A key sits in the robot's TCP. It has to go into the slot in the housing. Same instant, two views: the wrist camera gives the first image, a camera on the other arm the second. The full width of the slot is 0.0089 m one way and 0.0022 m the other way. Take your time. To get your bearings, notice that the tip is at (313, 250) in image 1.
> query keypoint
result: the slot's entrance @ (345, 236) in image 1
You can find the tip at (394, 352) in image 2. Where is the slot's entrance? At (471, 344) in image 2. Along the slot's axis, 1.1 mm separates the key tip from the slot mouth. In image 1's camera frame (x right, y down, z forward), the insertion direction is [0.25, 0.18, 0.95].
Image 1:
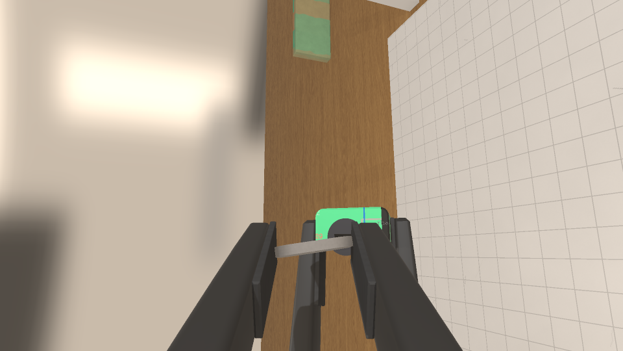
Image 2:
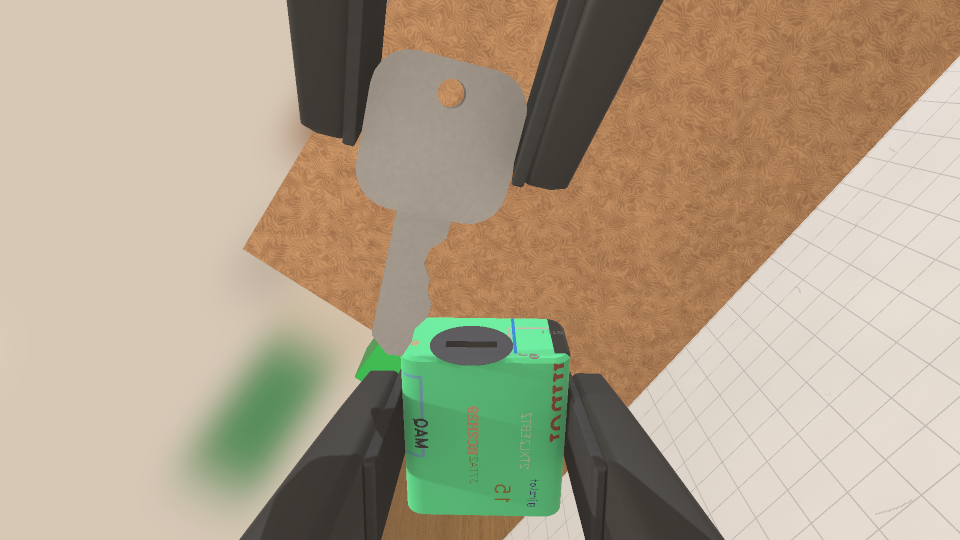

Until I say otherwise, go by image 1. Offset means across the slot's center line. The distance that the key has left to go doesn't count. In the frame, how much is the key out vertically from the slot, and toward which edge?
5.4 mm, toward the bottom edge
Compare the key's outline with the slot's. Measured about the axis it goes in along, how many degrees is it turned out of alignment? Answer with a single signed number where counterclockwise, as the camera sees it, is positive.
+8 degrees
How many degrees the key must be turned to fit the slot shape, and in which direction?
8° clockwise
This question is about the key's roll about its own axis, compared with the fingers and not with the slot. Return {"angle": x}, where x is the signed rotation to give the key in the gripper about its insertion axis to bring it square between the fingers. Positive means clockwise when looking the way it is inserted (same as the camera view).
{"angle": 8}
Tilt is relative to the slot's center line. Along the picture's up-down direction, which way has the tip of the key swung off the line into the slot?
Downward
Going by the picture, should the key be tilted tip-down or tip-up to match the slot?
tip-up
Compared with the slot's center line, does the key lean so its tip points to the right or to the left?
Left
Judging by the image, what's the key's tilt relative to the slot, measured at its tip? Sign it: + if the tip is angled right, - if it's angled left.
-13°
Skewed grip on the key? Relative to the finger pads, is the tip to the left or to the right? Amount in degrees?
0 degrees
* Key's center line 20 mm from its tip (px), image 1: (313, 249)
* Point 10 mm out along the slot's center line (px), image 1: (341, 236)
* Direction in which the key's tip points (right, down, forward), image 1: [0.02, 0.23, 0.97]
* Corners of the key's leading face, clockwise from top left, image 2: (386, 348), (402, 351), (402, 356), (386, 354)
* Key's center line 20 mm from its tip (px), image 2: (419, 238)
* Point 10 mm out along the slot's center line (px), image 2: (471, 291)
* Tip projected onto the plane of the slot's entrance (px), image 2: (394, 358)
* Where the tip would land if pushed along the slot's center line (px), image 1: (314, 250)
